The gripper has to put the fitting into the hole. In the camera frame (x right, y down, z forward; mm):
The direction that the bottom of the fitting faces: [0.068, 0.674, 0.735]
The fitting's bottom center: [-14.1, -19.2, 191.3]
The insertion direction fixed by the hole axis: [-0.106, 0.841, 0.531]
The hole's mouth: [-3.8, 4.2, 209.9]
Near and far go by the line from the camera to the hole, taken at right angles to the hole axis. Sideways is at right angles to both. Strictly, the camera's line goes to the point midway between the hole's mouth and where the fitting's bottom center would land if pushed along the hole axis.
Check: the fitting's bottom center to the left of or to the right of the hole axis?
left
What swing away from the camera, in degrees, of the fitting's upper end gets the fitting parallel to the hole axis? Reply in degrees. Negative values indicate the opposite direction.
15
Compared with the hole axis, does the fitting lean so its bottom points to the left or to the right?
right
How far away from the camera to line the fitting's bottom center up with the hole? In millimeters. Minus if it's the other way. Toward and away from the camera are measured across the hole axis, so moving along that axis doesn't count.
3.4
